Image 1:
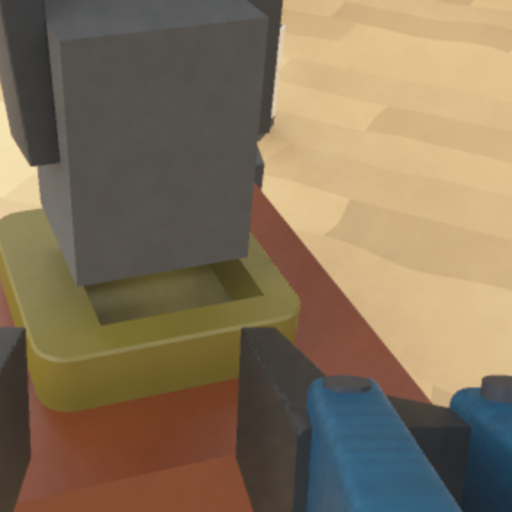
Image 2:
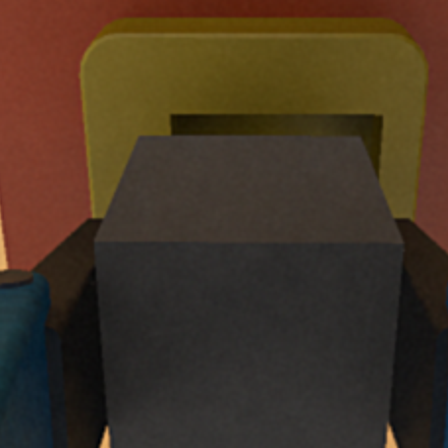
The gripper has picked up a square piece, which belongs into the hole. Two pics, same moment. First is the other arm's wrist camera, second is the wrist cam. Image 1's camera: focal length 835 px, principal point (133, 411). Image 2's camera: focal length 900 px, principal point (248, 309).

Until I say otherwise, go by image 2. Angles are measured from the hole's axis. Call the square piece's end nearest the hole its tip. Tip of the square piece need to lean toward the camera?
Yes

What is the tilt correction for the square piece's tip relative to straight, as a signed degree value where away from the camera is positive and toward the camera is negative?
-2°

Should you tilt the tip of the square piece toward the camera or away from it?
toward

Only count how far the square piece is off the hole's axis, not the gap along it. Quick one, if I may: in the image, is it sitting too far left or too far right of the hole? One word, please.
left

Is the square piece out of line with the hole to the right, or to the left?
left
